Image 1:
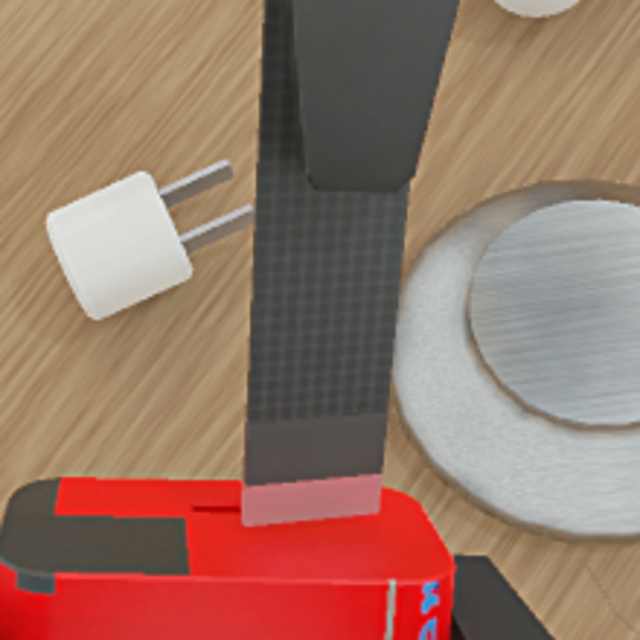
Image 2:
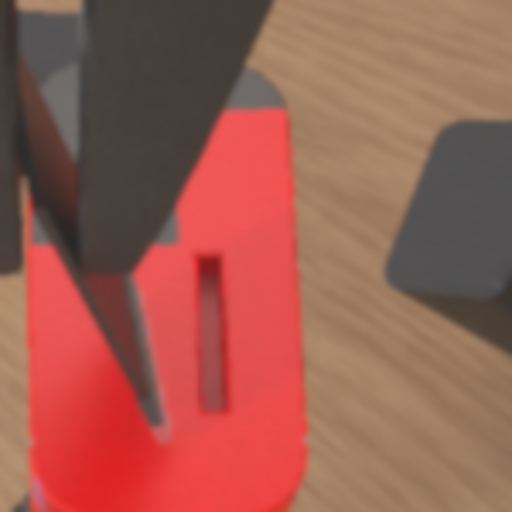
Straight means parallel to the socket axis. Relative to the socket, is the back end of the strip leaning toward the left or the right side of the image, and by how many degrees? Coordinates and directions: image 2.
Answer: Toward the left side, 11.9 degrees
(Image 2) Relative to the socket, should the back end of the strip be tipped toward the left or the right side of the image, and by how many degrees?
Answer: Toward the right side, 11.9 degrees
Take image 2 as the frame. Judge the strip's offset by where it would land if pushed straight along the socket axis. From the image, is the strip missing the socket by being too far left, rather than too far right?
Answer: Yes
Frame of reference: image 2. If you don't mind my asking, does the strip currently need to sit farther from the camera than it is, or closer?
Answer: farther
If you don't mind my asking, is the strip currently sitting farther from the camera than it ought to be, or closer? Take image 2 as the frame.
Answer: closer
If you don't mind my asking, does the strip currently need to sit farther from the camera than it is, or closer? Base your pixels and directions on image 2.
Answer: farther
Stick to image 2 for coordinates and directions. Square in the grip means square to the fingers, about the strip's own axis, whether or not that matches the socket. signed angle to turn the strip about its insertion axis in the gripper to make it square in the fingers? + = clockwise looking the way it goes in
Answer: +9.8°
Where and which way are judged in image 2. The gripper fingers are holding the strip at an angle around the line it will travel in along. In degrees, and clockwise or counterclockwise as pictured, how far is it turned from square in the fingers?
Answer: 9.8 degrees, counterclockwise
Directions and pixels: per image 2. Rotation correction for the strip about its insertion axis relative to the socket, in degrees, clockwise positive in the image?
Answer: +9.9
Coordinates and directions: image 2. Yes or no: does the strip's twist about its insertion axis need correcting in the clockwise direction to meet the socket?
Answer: Yes
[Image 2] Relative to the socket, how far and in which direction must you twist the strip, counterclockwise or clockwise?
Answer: Twist it 9.9° clockwise.
